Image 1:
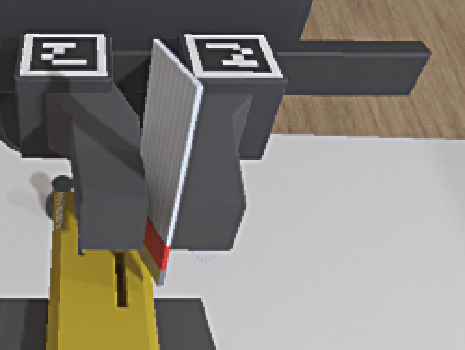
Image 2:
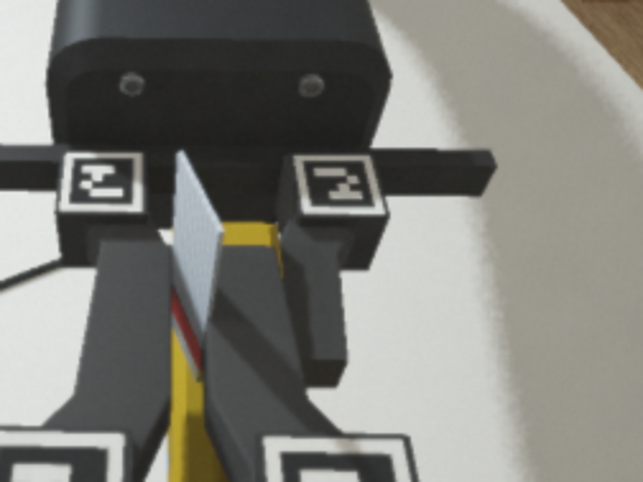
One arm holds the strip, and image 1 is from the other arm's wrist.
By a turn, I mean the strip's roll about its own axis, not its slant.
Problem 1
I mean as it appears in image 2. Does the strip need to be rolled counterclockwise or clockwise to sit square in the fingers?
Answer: clockwise
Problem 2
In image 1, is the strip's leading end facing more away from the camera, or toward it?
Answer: away
